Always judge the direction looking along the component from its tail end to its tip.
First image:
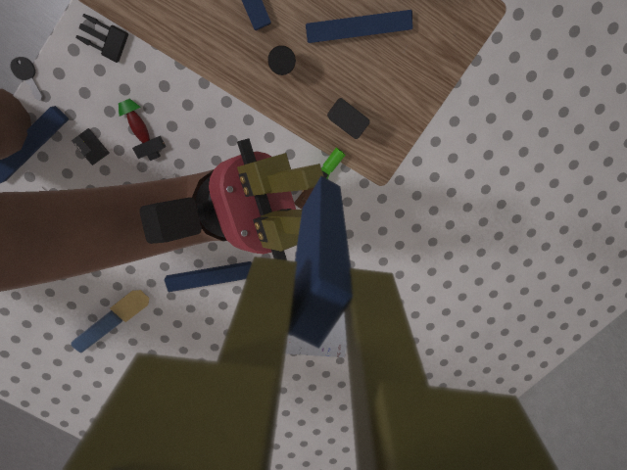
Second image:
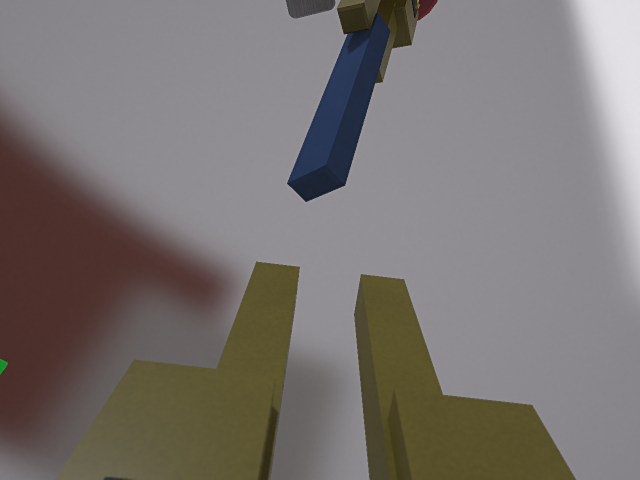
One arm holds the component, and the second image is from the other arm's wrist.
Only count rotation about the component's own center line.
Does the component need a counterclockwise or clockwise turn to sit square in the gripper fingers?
counterclockwise
